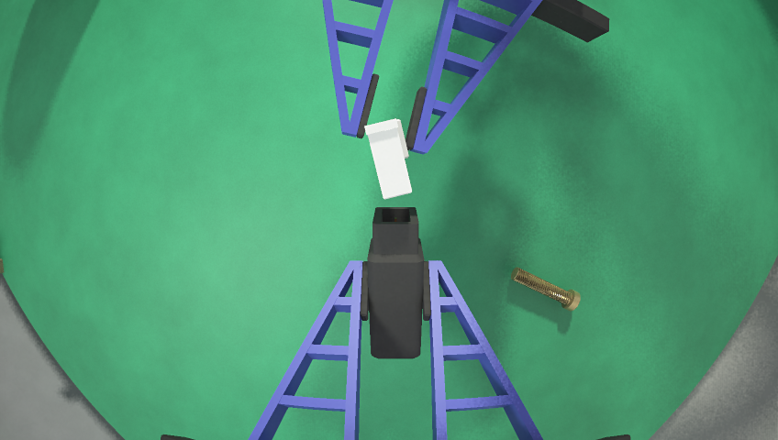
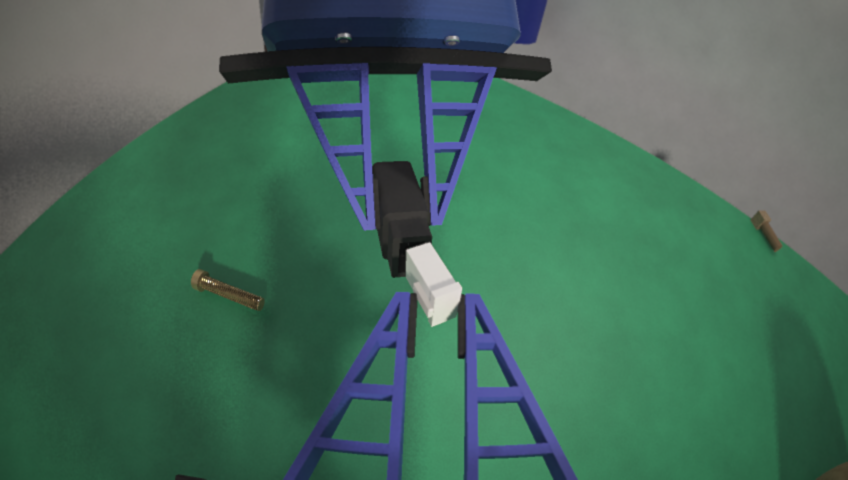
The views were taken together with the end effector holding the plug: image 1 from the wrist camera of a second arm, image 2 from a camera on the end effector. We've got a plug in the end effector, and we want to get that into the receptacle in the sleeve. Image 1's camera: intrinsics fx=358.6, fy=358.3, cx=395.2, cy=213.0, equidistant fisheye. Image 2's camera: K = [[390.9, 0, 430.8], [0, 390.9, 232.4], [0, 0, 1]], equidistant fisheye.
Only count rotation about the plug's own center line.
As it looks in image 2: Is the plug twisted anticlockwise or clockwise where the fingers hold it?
clockwise
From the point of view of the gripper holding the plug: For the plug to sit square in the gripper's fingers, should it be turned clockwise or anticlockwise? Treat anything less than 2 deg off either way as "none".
anticlockwise
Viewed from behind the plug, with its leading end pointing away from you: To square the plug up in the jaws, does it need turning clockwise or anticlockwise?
anticlockwise
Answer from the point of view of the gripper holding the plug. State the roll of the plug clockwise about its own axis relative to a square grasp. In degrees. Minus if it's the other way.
+4
